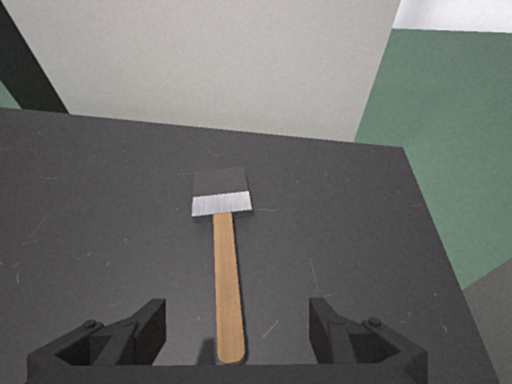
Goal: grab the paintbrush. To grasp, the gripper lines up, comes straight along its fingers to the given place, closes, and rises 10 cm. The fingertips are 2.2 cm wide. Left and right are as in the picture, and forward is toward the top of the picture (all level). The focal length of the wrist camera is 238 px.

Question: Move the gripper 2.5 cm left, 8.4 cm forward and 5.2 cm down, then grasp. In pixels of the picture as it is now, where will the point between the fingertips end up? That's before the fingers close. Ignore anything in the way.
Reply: (219, 238)

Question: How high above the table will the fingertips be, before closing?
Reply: 1.4 cm

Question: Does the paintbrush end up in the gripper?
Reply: Yes
